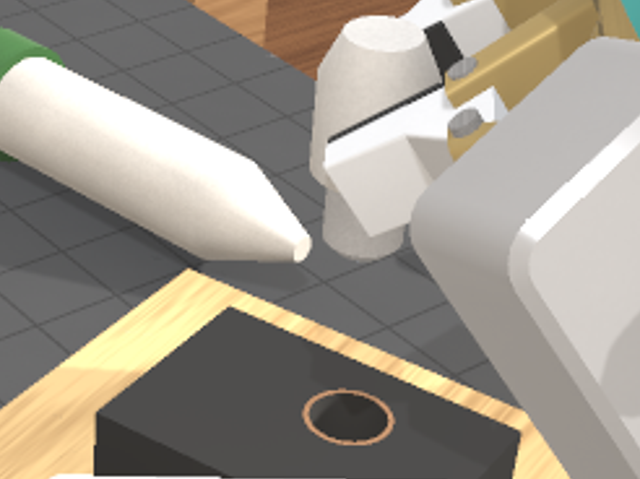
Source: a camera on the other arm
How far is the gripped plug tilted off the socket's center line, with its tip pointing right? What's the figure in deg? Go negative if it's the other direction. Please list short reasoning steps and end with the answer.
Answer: Tip at x=361, y=246
30 mm back along its center line: x=379, y=75
If it were straight, that would be at x=383, y=77
The difference has a component of 3.9 px left
At about 6.7 px/mm, that's 3.9 / 6.7 = 0.6 mm
Its top leans asin(0.6 / 30) = 1° that way, so its tip points right
=> 1
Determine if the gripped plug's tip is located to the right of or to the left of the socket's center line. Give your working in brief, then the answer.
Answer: Tip at x=361, y=246, socket at x=348, y=417
Gap along the axis ≈ 34.0 mm
Pushed straight in, it lands at x=339, y=415
Its miss has a component of 8.9 px left
Scale that way ≈ 5.92 px/mm
Offset = 8.9 / 5.92 = 1.5 mm
=> Left
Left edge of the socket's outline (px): x=308, y=412
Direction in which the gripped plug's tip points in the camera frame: [-0.04, 0.81, 0.58]
